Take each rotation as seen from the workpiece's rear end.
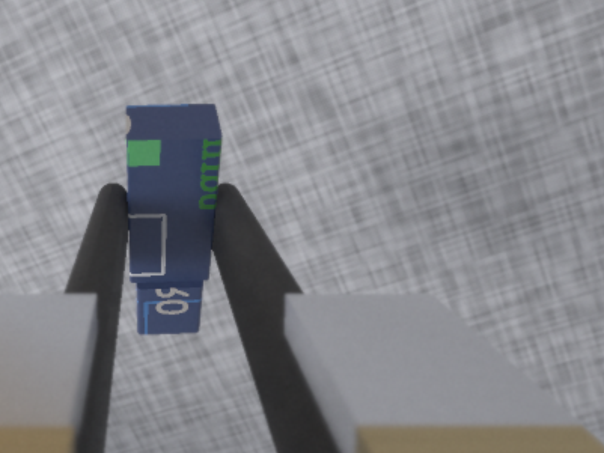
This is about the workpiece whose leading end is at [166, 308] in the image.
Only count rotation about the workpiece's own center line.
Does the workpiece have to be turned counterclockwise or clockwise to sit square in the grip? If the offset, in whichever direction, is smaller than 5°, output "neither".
neither
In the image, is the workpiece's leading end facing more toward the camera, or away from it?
away
